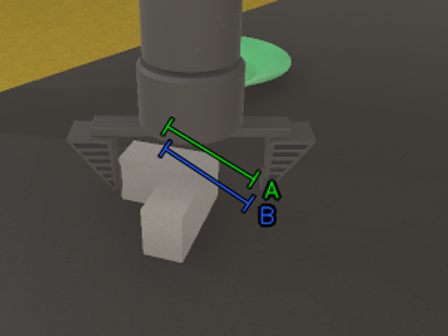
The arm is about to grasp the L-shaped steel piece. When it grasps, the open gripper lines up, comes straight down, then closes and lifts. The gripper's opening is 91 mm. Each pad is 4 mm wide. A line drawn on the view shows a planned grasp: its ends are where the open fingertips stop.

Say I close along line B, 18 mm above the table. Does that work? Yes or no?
No
